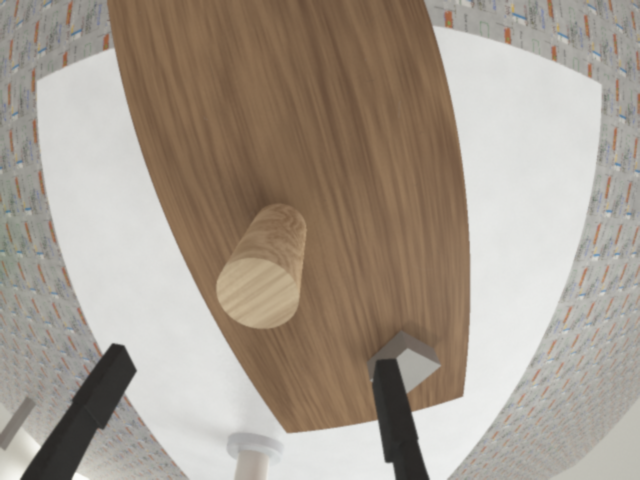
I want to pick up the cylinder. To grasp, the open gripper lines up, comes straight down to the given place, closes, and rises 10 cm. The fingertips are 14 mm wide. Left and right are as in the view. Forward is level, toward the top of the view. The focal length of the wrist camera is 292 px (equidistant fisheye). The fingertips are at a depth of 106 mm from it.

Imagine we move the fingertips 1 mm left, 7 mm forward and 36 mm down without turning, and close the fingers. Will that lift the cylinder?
No.
